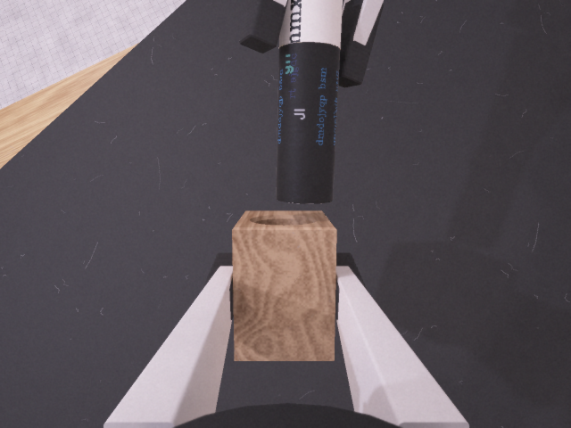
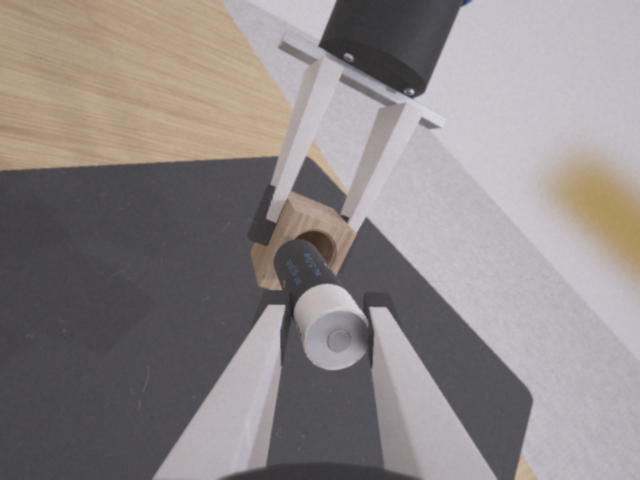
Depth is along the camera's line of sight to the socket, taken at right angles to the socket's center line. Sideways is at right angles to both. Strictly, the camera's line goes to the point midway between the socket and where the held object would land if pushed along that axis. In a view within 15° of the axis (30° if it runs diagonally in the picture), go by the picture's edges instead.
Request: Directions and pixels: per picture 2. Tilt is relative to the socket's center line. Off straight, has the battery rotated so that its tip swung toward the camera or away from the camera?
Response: Away from the camera
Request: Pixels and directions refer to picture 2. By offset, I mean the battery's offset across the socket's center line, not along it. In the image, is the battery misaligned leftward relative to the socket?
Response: Yes
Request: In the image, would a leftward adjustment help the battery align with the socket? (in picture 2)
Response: No
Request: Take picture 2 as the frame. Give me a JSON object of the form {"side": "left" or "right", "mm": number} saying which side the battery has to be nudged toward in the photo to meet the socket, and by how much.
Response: {"side": "right", "mm": 7.8}
